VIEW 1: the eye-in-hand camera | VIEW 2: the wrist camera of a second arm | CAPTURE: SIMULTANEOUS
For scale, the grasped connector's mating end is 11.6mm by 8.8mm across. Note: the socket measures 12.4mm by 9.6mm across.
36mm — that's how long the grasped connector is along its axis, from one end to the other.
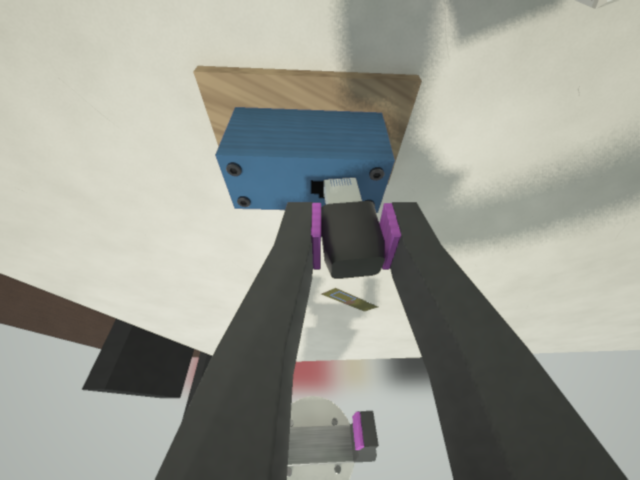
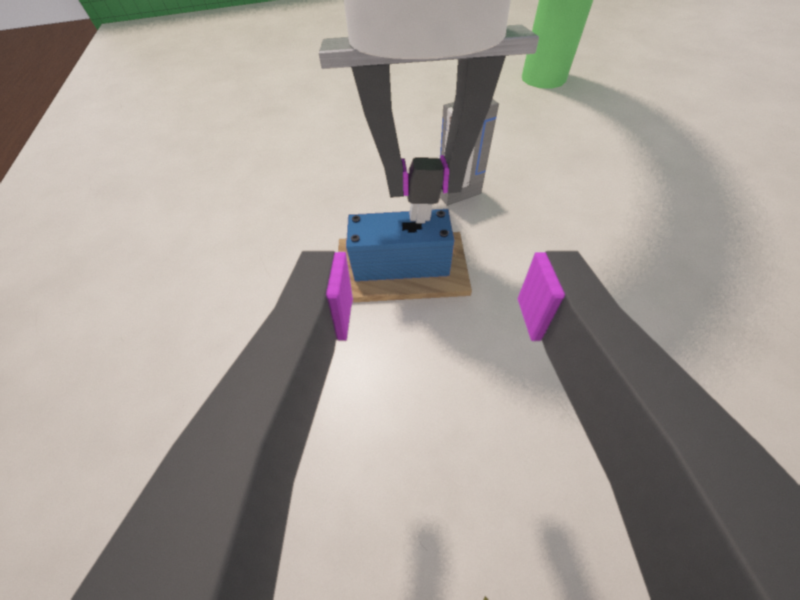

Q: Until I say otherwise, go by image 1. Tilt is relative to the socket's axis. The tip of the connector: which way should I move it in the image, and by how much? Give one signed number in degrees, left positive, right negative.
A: -6°
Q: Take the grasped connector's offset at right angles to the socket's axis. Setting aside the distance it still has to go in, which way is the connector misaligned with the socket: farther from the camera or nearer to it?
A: Nearer
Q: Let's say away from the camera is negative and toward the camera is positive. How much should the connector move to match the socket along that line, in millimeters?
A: -3.7 mm
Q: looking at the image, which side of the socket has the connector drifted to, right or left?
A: right
